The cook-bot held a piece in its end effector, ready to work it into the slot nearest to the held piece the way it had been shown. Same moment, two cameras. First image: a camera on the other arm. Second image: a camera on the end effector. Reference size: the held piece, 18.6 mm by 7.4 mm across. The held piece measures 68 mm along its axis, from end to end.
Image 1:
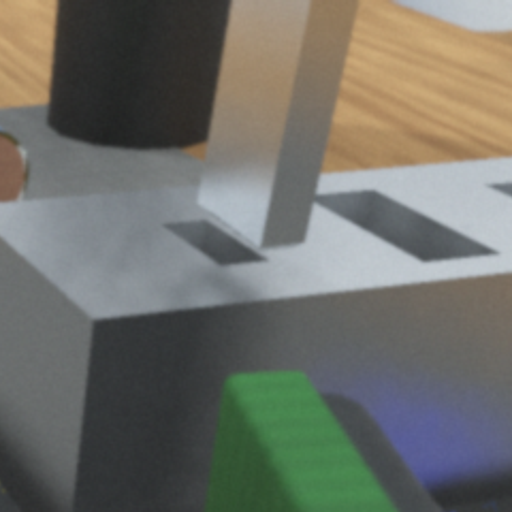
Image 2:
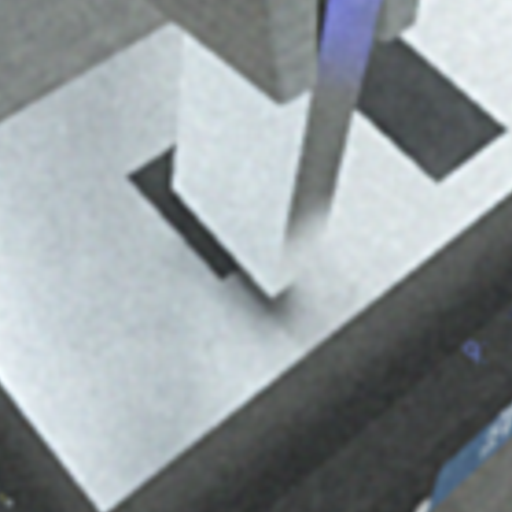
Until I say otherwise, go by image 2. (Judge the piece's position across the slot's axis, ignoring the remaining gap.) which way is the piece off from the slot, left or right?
right
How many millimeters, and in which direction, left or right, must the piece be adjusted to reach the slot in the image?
5.9 mm, left
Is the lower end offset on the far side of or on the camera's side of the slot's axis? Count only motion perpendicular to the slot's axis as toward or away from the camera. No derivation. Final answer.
camera's side
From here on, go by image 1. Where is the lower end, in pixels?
[248, 227]
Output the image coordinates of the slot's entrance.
[213, 241]
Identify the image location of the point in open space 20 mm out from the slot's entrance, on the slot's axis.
[233, 114]
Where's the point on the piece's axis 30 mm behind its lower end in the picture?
[288, 23]
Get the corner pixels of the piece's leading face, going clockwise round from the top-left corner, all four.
[204, 209], [236, 206], [294, 247], [260, 250]
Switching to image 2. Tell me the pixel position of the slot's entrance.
[198, 209]
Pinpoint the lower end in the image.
[244, 228]
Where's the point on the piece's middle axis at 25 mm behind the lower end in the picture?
[262, 108]
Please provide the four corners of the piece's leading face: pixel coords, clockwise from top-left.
[183, 193], [218, 170], [306, 264], [271, 291]
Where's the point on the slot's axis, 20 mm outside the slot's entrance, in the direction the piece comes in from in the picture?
[202, 112]
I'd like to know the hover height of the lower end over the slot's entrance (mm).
5.0 mm
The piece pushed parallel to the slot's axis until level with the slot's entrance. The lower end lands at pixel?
[242, 251]
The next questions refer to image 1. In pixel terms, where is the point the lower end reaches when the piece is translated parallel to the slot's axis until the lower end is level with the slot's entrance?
[242, 259]
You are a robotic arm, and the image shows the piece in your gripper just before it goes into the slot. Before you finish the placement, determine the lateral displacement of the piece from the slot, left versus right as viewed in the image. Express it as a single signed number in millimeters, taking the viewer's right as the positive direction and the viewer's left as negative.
+4.8 mm
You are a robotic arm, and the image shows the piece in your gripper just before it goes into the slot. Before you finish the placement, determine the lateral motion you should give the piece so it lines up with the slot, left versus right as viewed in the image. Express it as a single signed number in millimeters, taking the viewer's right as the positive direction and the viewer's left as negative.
-4.8 mm
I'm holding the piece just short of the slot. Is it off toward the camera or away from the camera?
It's off toward the camera.
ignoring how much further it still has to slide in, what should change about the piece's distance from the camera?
make it farther
